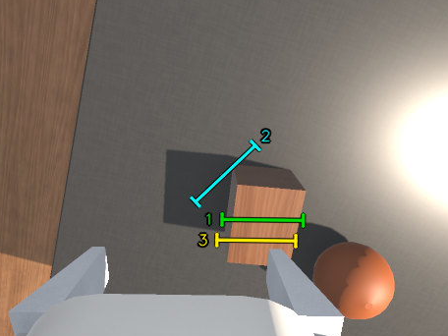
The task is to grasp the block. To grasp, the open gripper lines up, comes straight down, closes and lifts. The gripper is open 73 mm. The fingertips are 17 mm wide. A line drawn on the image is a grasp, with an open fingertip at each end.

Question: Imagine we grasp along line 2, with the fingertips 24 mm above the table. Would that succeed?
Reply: No
